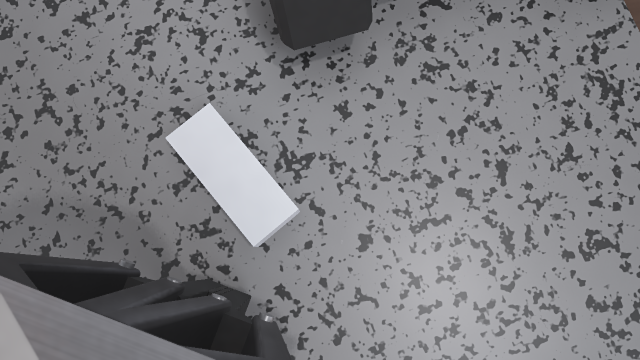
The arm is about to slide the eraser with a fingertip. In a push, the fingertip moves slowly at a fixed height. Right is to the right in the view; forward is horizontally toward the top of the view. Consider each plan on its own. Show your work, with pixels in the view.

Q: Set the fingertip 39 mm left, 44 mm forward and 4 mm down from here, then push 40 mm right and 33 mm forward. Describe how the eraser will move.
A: Center of mass: [233, 175]
Path: [134, 204] to [229, 128]
Looking along the push, its line passes 18 mm left of the center of mass.
Pushing on the left turns it clockwise.
Answer: It slides, and turns clockwise by about 50° (seen from above).

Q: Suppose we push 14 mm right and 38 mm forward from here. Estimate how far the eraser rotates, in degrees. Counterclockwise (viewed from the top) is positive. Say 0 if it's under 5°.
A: Center of mass: [233, 175]
Path: [219, 312] to [255, 218]
Looking along the push, its line passes 16 mm right of the center of mass.
Pushing on the right turns it counterclockwise.
Answer: 24
